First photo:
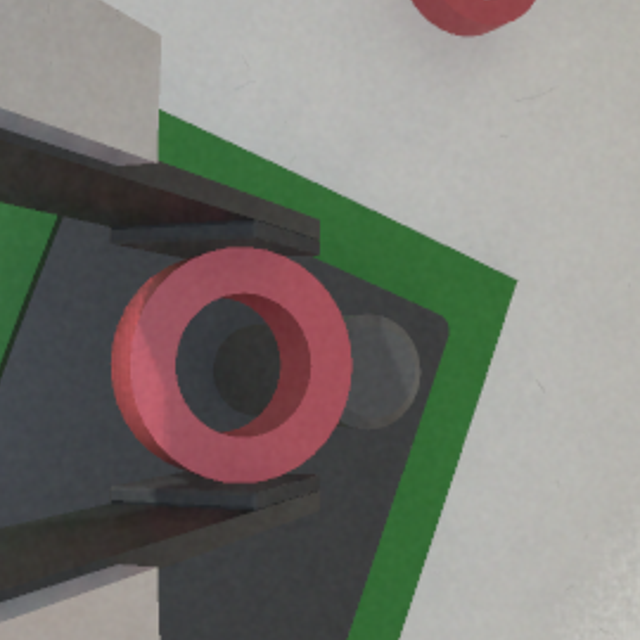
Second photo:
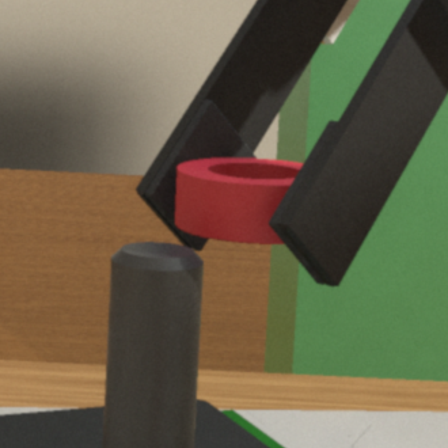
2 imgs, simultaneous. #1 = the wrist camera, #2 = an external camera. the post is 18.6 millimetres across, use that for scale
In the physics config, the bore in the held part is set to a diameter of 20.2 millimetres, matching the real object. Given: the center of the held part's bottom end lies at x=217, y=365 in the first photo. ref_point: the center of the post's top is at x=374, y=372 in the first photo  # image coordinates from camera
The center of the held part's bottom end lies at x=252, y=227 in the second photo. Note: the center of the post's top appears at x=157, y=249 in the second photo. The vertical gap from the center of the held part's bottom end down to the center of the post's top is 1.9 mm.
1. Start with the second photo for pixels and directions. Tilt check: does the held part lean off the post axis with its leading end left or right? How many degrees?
right, 1°
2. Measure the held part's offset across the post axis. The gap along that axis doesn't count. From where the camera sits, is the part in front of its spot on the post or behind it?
behind
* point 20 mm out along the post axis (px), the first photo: x=433, y=372
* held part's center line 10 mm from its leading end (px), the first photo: x=239, y=365
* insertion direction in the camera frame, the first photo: [-0.47, 0.00, 0.88]
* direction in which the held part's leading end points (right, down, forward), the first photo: [-0.48, 0.00, 0.88]
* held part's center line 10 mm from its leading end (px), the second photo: x=255, y=180
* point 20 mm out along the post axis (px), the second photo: x=162, y=151
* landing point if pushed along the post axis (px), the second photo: x=252, y=236
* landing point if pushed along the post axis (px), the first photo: x=214, y=365
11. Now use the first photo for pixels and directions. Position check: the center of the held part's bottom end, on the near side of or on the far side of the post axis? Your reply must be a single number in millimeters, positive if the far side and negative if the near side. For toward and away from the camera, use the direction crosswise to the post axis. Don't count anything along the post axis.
-26.7
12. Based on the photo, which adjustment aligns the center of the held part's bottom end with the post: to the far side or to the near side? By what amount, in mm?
far side, 26.7 mm
